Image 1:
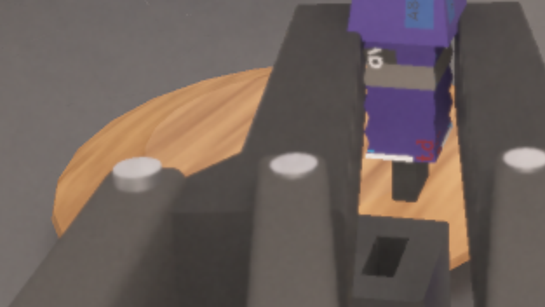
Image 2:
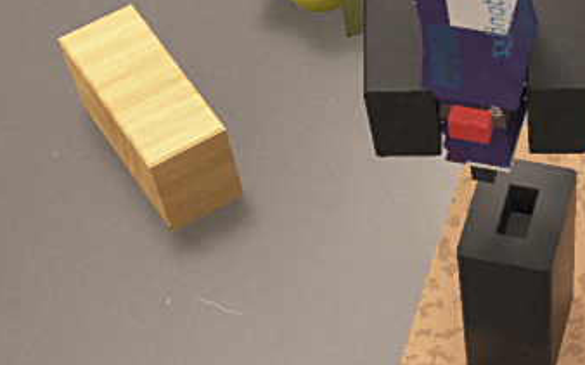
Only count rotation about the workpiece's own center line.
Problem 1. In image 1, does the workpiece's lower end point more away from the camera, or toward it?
Away
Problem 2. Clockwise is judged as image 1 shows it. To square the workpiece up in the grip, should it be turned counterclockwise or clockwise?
Counterclockwise
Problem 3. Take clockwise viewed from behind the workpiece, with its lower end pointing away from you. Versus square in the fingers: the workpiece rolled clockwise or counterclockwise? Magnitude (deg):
13° clockwise
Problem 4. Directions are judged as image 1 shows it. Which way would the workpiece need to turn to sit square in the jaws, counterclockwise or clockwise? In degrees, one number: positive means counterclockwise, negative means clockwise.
13
